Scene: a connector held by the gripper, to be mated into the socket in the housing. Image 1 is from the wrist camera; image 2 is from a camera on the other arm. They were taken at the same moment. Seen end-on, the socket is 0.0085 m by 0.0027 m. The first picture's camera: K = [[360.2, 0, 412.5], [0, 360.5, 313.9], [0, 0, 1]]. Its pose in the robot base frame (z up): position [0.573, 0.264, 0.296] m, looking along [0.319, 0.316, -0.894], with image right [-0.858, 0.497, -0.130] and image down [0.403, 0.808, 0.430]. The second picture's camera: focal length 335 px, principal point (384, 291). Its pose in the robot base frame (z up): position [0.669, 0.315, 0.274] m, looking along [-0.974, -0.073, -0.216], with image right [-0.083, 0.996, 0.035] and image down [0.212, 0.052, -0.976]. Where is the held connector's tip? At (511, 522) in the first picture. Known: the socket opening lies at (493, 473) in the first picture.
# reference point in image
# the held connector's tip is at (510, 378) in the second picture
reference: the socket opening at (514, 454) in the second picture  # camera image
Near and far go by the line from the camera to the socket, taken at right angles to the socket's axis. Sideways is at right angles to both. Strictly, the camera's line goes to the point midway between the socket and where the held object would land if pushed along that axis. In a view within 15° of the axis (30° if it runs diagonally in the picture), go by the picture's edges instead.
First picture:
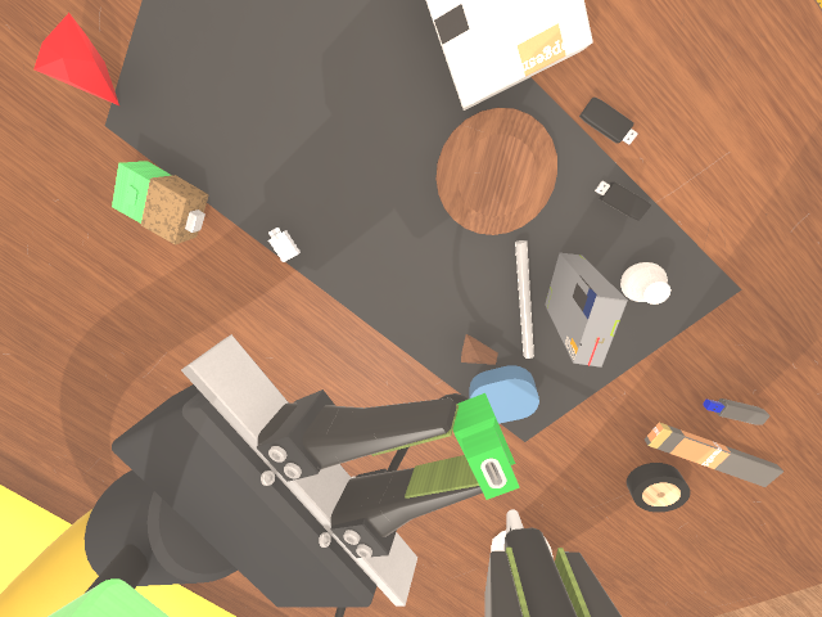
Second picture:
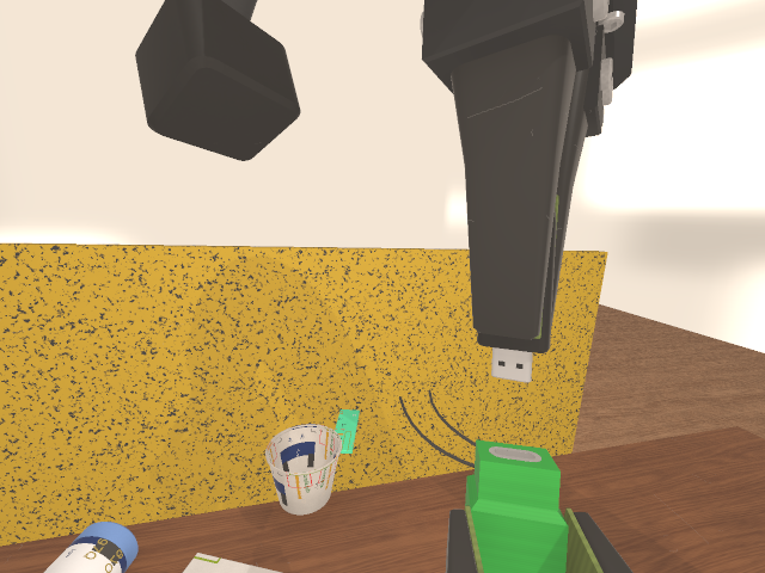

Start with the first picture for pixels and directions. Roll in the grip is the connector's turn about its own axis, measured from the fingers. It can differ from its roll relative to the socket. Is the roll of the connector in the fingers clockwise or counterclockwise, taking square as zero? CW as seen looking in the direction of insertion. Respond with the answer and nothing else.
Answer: Counterclockwise
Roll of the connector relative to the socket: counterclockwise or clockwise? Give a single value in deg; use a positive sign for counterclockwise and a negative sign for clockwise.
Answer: -20
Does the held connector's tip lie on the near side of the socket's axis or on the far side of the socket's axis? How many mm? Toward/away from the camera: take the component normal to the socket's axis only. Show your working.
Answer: The first picture: tip at (511, 522), socket at (493, 473)
The second picture: tip at (510, 378), socket at (514, 454)
Let g be the gap along the axis, d the offset away from the first picture's camera, and s the offset to the right in the first picture
s ≈ 0.3 mm
In the first picture it looks 10.5 mm out along the axis: 0.72 g + 0.7 d = 10.5
In the second picture it looks -1.7 mm across the axis (right is positive): 0.99 d - 0.13 s = -1.7
Solving: g = 16.2 mm, d = -1.7 mm
Answer: 1.7 mm to the near side
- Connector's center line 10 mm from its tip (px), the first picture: (526, 567)
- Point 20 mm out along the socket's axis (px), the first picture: (517, 543)
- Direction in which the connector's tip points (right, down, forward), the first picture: [-0.04, -0.34, 0.94]
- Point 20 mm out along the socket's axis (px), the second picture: (520, 363)
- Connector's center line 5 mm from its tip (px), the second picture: (511, 356)
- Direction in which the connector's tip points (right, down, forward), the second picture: [-0.04, 1.00, 0.02]
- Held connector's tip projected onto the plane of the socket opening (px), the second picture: (506, 452)
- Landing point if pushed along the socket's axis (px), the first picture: (493, 468)
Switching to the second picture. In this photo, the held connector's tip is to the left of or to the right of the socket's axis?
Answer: Left
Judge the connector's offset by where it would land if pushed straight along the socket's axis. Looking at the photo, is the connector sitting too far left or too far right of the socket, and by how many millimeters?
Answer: Too far left, 1.7 mm
